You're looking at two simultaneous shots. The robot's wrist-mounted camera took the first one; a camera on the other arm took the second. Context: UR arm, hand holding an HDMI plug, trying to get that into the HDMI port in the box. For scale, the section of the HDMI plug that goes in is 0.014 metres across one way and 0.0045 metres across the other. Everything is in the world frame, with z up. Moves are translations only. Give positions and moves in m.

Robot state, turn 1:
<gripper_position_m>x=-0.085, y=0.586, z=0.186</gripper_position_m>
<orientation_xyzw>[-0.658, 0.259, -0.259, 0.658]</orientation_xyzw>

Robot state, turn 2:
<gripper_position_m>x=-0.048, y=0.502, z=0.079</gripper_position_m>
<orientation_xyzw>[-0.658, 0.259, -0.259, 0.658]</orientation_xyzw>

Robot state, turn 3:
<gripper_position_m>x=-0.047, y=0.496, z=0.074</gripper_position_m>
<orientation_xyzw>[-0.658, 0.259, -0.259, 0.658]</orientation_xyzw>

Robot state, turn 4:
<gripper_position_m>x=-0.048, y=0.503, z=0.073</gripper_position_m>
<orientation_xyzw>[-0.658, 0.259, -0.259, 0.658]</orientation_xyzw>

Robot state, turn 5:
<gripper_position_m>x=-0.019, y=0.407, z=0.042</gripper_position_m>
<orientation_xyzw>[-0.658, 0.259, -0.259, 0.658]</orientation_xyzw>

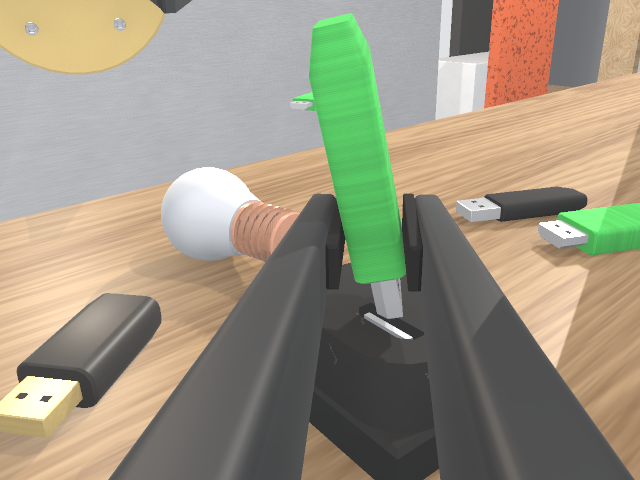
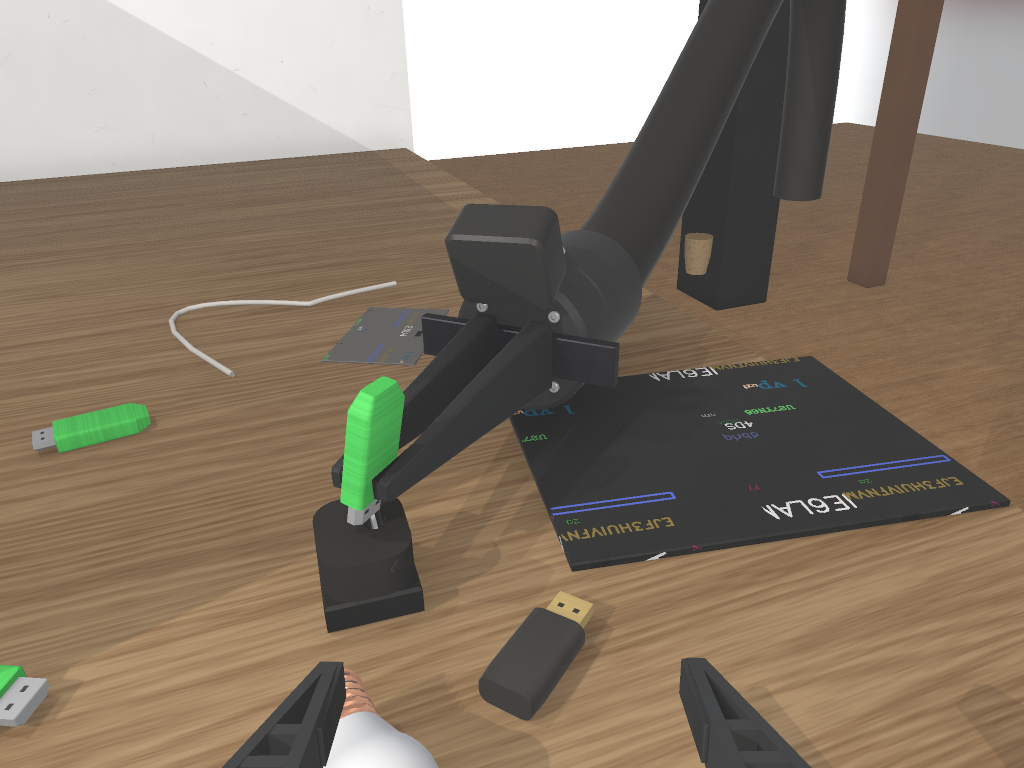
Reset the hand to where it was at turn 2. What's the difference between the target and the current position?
x=-0.029, y=0.095, z=0.037

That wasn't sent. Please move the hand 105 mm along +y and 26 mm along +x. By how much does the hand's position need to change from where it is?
x=0.026, y=0.105, z=0.000
